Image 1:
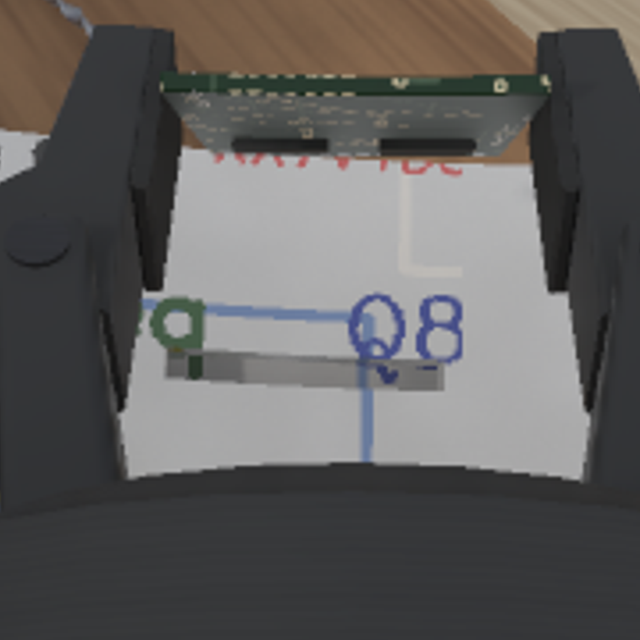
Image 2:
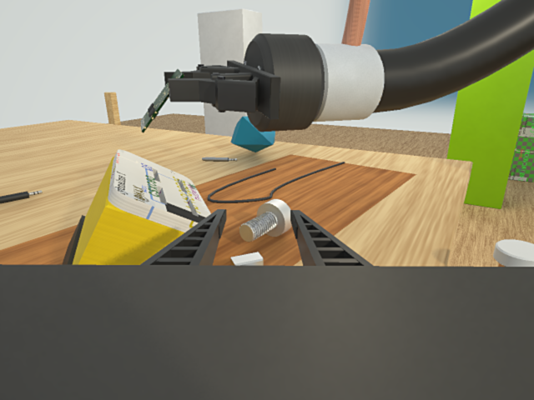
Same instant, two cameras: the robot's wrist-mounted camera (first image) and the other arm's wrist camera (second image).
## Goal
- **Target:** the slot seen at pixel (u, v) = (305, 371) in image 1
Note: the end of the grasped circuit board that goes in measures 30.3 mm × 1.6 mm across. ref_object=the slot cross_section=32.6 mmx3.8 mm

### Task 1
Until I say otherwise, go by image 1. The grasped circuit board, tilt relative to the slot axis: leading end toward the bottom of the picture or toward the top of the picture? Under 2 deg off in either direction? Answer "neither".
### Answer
Up
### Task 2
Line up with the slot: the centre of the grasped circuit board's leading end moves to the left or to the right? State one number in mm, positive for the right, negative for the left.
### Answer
-3
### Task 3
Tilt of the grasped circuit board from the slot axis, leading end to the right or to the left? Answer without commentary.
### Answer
Right
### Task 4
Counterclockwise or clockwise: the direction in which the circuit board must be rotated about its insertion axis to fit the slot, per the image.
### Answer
clockwise
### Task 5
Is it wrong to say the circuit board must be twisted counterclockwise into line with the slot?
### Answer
Yes
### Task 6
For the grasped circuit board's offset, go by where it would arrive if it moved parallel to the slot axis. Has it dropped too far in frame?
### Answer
No
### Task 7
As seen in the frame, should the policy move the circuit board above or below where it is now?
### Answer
Below
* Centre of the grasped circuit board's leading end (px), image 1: (355, 149)
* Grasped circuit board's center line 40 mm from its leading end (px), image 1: (355, 92)
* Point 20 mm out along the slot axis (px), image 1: (319, 348)
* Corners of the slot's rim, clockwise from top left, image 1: (166, 346), (445, 360), (445, 391), (164, 377)
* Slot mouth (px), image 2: (156, 174)
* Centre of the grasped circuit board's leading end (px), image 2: (141, 126)
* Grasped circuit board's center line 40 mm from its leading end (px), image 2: (177, 76)
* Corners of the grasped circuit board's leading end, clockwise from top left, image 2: (140, 120), (142, 122), (143, 133), (141, 131)
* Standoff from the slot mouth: 26 mm
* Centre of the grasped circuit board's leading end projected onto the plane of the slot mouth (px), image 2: (125, 161)
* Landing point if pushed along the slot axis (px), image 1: (334, 204)
